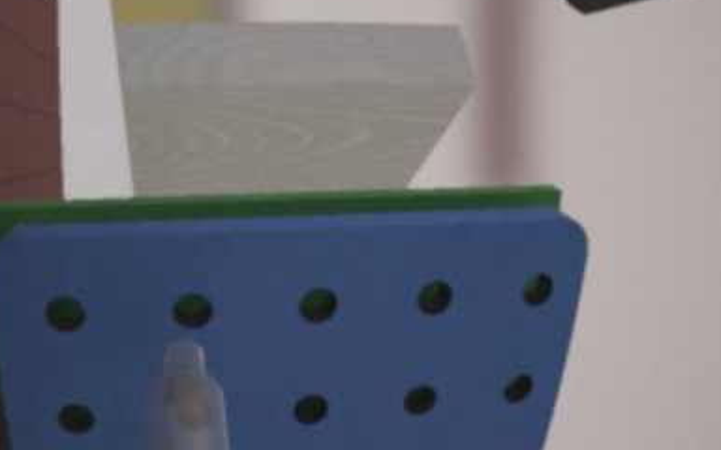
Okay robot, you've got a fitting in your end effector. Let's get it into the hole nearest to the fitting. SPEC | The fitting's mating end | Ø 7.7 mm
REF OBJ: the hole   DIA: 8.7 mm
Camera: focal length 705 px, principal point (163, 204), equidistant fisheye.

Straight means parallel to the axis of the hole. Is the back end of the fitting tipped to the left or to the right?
left
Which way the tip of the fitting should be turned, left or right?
It should be turned to the left.
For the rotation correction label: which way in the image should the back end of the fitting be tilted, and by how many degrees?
Right, 1.6°
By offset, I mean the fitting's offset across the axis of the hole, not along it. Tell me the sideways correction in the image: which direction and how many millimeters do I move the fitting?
Right, 2.6 mm
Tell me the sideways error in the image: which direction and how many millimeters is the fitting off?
Left, 2.6 mm
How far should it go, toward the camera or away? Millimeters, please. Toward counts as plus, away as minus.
+5.2 mm
